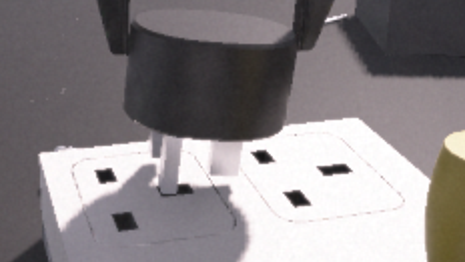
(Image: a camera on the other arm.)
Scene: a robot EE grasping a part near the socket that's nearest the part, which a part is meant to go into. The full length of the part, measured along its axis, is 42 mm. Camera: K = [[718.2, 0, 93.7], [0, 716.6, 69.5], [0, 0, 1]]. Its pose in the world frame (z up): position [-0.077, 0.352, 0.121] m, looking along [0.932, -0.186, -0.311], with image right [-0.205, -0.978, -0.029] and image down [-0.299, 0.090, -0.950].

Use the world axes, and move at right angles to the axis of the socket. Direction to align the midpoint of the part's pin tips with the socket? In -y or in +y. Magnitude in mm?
+y, 13.8 mm
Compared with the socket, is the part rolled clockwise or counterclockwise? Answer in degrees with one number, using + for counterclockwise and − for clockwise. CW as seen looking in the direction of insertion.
-10
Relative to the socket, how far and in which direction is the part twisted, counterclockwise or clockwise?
It's twisted 10° clockwise.
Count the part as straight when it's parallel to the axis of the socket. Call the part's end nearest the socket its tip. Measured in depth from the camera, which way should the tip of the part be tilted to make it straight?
Away from the camera
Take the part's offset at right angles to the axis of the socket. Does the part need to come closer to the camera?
Yes.
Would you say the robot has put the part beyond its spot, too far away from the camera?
Yes
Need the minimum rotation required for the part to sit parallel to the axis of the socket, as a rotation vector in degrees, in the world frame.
[-6, -6, -1]
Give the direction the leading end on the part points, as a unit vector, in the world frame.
[0.01, 0.10, -0.99]
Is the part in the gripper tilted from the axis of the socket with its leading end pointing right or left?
left
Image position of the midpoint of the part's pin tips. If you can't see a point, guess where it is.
[195, 172]
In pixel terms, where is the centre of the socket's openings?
[148, 193]
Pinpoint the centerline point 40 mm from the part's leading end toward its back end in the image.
[213, 32]
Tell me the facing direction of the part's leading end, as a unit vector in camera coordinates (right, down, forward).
[-0.07, 0.95, 0.30]
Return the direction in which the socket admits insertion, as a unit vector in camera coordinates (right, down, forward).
[0.01, 0.91, 0.41]
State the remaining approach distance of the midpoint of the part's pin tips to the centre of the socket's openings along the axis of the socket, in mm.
3.3 mm
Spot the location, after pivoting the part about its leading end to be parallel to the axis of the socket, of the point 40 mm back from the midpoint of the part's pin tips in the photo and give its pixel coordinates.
[203, 38]
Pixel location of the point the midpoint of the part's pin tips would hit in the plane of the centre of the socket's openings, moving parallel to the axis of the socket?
[194, 183]
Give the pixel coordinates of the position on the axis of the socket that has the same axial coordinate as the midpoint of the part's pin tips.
[149, 182]
